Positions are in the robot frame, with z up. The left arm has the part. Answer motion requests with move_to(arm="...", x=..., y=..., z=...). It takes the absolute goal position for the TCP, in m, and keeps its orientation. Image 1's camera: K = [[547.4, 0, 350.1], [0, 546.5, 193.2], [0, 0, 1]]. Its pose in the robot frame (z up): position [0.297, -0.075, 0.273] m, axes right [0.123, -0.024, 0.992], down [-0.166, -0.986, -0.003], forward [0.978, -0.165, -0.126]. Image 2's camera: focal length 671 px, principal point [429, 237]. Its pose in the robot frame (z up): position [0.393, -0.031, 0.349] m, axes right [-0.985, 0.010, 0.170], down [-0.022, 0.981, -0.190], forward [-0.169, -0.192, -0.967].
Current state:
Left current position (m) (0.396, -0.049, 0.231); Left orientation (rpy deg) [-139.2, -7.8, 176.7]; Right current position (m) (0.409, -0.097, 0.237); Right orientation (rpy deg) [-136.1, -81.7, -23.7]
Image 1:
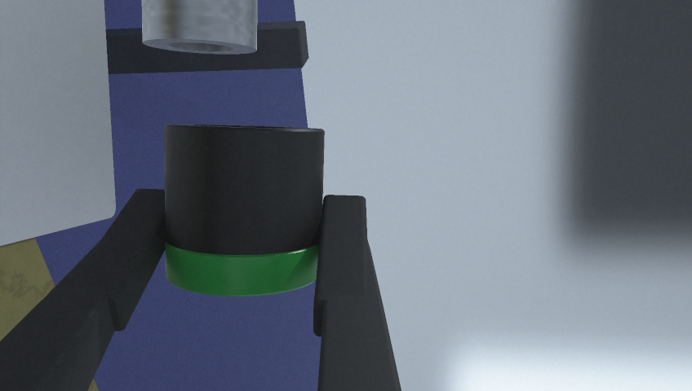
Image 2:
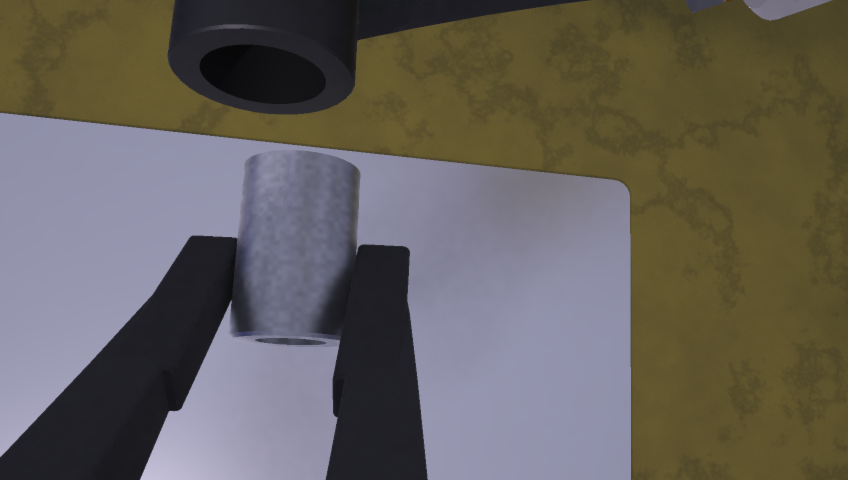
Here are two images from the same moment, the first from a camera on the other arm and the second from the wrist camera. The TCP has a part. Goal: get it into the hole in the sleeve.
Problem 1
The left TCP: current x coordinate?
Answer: 0.396

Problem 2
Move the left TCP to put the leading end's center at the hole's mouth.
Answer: move_to(arm="left", x=0.403, y=-0.064, z=0.236)

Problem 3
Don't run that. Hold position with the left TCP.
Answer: move_to(arm="left", x=0.396, y=-0.049, z=0.231)
